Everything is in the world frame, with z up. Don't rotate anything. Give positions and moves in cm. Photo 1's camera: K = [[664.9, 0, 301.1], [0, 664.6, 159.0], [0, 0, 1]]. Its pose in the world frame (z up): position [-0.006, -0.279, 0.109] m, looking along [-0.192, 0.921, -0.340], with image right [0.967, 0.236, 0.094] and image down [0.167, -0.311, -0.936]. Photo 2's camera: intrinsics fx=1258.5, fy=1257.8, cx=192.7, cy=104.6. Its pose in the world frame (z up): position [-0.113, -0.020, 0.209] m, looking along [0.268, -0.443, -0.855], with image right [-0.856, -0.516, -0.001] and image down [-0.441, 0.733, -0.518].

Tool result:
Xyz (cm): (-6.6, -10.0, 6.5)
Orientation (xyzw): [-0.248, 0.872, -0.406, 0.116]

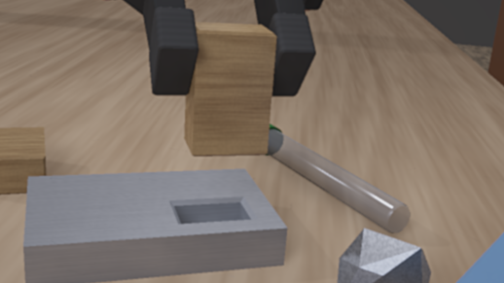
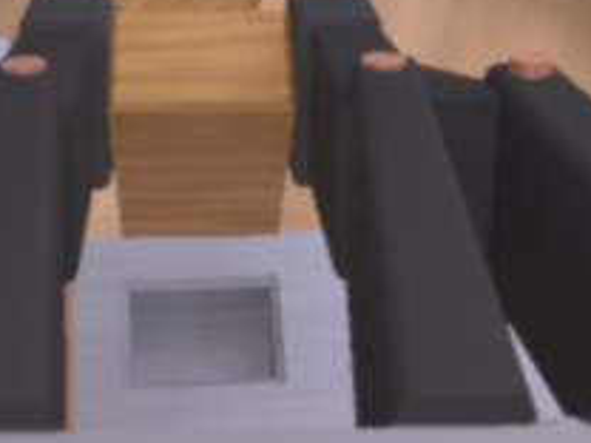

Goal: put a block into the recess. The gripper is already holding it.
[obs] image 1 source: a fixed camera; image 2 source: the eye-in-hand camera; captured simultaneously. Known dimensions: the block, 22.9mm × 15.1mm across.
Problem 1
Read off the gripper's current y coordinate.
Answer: -10.0

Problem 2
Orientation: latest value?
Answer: [-0.248, 0.872, -0.406, 0.116]

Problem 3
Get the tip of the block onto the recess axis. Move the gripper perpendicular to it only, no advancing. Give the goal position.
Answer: (-7.2, -9.0, 6.5)

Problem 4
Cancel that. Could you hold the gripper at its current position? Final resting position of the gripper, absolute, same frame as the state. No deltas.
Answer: (-6.6, -10.0, 6.5)
